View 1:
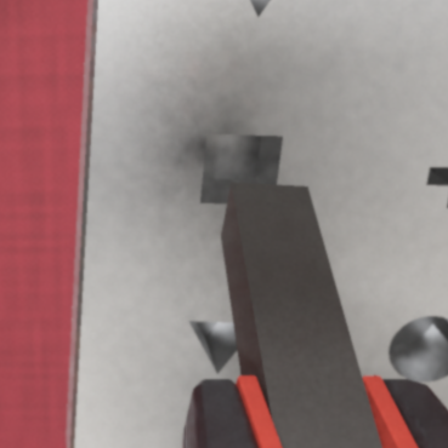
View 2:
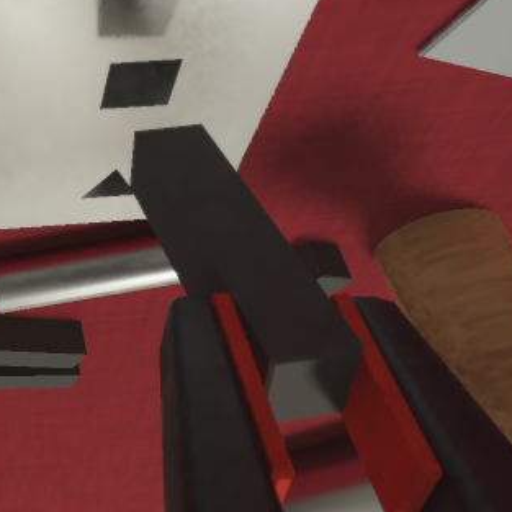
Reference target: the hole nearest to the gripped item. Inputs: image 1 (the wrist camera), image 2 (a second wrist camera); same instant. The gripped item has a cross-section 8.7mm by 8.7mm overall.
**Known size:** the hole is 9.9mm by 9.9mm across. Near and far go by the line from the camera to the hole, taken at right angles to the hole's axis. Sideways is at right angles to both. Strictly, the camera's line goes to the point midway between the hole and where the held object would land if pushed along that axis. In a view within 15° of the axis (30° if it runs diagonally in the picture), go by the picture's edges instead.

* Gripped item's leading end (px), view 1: (262, 210)
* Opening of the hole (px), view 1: (240, 170)
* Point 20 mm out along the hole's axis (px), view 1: (280, 228)
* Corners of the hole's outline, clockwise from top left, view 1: (206, 133), (283, 136), (274, 205), (199, 203)
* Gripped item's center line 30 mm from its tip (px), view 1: (306, 419)
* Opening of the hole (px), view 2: (140, 84)
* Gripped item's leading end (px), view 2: (163, 154)
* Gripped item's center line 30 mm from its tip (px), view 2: (274, 331)
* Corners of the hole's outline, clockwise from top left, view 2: (110, 63), (182, 58), (167, 105), (99, 109)
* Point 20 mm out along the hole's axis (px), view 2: (177, 208)
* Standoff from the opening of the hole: 12 mm
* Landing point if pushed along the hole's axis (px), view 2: (141, 80)
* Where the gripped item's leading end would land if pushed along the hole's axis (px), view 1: (239, 176)

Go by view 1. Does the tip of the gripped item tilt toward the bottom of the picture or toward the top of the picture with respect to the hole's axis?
Up

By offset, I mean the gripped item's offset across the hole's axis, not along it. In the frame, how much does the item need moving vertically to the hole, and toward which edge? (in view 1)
1 mm, toward the top edge

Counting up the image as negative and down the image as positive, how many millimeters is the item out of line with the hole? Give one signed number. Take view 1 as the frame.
+1 mm

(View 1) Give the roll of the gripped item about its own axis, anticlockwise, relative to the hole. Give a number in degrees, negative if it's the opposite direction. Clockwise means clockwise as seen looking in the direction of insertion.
0

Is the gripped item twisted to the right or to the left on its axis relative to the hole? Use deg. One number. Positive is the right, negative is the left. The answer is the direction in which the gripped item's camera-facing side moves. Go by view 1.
0

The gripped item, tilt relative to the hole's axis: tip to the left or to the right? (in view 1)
Right

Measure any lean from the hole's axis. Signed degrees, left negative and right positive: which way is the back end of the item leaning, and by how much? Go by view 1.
-3°

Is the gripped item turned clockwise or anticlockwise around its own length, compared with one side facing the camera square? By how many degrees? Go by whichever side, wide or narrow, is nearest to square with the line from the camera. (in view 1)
Clockwise, 18°
